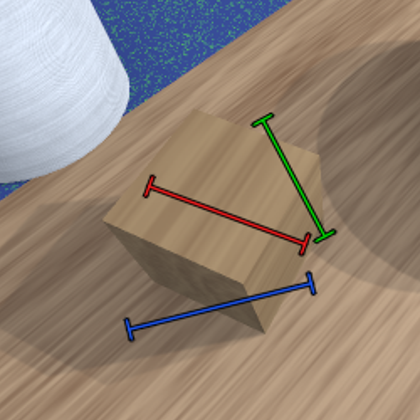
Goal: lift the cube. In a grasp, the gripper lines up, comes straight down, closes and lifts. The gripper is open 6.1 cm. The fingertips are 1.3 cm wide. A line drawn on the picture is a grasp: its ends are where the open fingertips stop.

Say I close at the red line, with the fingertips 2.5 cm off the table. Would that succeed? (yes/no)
yes
